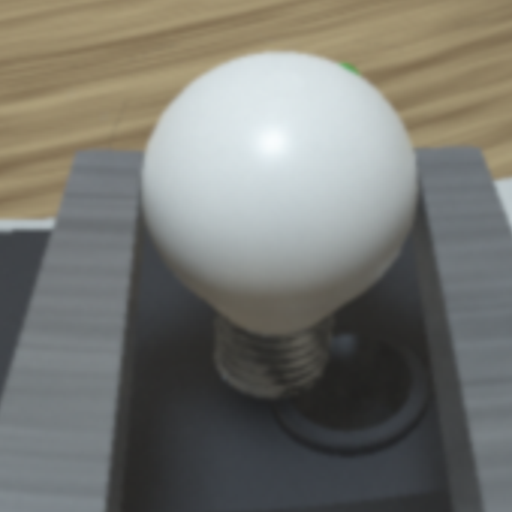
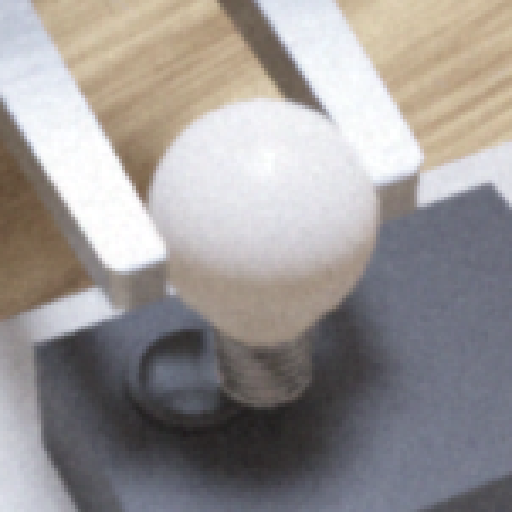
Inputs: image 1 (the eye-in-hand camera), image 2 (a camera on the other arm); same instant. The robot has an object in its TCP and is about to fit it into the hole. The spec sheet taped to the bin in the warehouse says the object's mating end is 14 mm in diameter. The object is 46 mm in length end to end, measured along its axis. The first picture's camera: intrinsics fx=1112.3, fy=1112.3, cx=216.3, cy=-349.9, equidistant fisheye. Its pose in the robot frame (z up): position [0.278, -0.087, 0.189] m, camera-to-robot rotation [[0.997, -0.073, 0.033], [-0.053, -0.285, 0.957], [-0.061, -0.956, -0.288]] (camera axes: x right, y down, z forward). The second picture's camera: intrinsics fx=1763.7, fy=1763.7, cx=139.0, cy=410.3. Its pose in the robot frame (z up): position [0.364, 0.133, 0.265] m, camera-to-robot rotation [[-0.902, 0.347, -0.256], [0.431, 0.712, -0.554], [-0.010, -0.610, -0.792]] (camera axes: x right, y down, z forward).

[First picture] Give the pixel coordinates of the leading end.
(272, 357)

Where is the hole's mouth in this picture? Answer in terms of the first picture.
(349, 382)

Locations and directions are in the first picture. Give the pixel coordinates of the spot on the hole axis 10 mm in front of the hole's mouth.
(350, 334)

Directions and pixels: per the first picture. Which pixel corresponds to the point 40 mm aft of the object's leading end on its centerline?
(281, 125)

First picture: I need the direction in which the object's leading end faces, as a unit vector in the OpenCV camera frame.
[0.01, 0.96, 0.30]

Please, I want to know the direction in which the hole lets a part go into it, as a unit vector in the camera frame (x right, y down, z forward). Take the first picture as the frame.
[0.06, 0.96, 0.29]

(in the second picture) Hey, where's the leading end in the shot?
(263, 369)

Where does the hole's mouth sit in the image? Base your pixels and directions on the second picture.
(192, 369)

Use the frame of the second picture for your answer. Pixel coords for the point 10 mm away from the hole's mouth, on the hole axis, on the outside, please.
(193, 323)

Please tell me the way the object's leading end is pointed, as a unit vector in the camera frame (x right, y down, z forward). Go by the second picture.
[0.06, 0.60, 0.80]

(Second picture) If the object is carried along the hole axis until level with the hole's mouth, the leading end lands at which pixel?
(263, 372)

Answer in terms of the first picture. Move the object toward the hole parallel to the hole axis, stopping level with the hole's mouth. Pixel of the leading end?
(272, 359)

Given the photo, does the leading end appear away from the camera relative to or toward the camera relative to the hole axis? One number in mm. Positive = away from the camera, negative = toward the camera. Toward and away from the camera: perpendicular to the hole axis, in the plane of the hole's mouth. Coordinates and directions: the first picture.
3.9

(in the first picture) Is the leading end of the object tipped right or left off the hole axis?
left

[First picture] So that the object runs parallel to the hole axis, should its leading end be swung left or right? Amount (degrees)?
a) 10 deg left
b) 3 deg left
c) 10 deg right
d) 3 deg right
d

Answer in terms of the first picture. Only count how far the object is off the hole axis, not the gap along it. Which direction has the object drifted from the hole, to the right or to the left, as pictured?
It has drifted to the left.

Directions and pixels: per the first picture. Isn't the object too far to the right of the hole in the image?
No

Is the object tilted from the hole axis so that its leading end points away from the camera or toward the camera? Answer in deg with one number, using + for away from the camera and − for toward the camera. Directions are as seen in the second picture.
1

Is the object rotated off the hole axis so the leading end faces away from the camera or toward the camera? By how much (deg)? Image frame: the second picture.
away, 1 deg
